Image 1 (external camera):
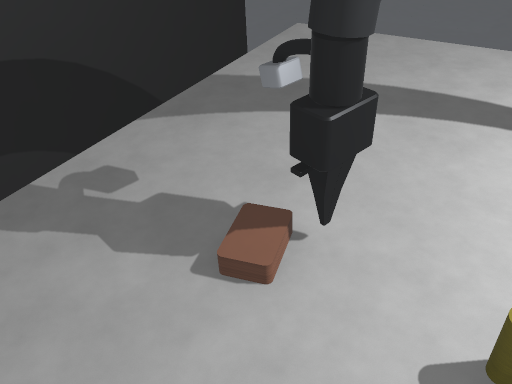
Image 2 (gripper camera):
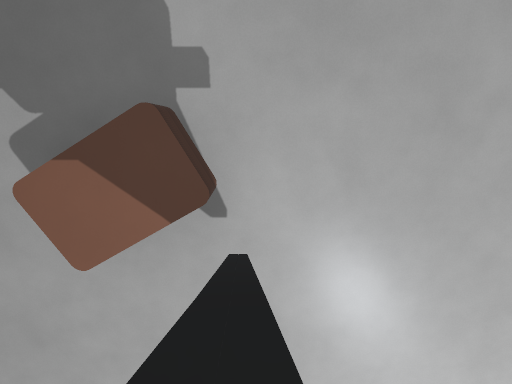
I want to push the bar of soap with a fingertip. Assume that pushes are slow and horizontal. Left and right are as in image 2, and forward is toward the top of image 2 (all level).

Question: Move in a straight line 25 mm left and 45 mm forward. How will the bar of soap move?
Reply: It slides, and turns counterclockwise by about 15° (seen from above).

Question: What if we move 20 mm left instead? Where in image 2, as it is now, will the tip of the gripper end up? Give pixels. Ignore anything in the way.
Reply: (204, 257)

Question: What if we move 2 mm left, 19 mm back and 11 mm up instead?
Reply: (234, 296)

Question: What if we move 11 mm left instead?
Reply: (220, 257)
